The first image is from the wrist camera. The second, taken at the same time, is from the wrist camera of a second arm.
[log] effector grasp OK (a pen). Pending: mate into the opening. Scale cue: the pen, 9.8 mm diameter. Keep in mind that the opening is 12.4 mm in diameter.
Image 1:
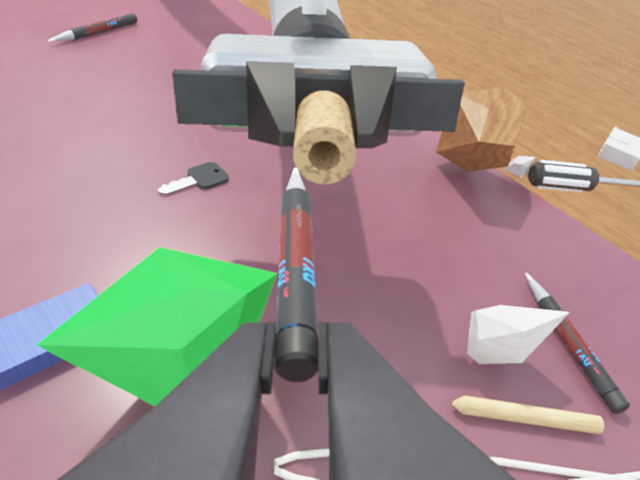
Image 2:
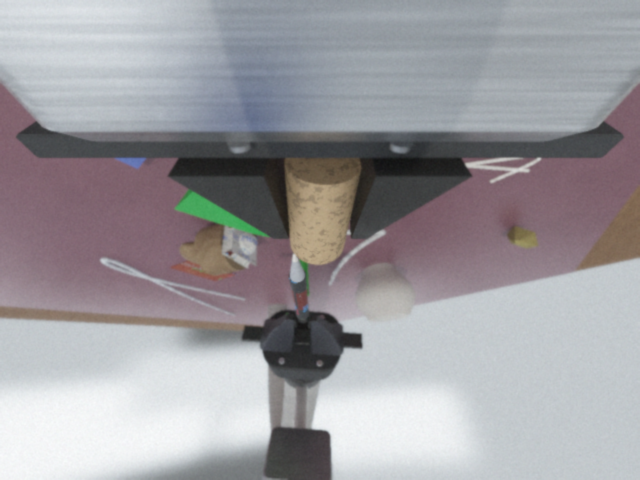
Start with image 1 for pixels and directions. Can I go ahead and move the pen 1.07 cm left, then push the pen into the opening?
Not yet. That move goes the wrong way. Swing the pen's tail end 2.3 degrees left, pivoting on its leading end. Shift the pen 1.07 cm right. Then slide it straight in.
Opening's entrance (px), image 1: [324, 156]
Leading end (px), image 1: [295, 169]
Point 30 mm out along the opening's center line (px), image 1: [325, 194]
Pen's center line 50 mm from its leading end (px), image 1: [296, 250]
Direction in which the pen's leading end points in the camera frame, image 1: [-0.04, -0.57, 0.82]
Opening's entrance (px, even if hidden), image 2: [317, 241]
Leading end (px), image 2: [294, 253]
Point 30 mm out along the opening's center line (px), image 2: [315, 274]
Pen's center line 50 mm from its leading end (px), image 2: [300, 295]
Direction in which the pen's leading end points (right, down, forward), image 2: [0.01, -0.59, -0.81]
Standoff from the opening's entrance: 1.11 cm
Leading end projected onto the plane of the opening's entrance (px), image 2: [293, 239]
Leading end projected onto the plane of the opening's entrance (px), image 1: [296, 156]

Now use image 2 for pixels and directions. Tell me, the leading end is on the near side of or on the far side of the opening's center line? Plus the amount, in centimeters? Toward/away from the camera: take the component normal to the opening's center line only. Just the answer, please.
Far side, 0.09 cm

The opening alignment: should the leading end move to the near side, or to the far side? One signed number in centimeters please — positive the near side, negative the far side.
0.09
